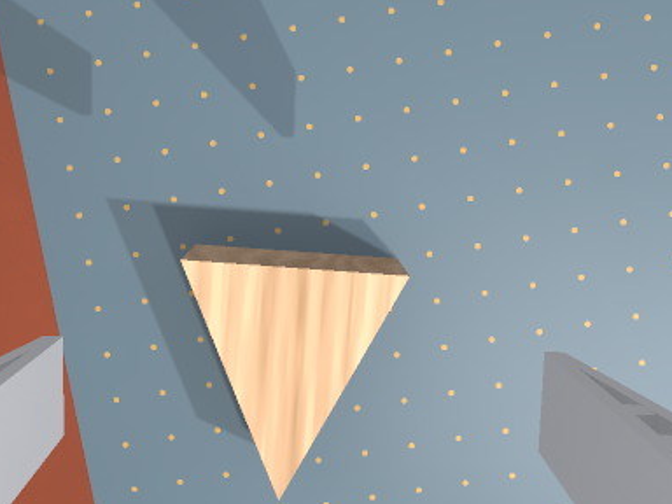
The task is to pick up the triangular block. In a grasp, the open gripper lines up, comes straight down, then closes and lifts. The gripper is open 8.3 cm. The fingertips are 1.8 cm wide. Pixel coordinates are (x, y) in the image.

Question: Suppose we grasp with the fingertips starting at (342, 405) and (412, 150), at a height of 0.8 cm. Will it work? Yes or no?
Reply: No
